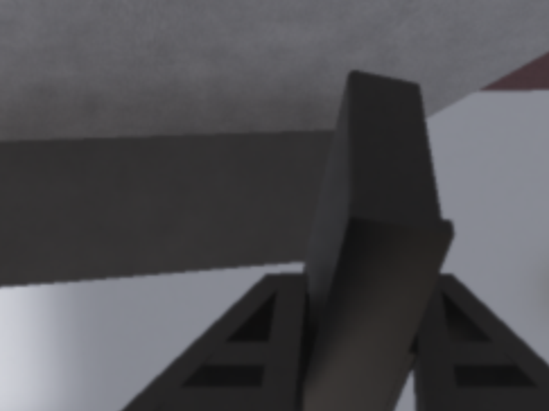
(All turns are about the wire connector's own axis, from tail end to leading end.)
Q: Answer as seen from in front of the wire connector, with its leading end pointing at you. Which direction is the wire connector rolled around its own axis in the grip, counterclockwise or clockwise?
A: Counterclockwise

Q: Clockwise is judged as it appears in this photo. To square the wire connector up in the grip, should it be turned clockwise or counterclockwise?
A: Counterclockwise
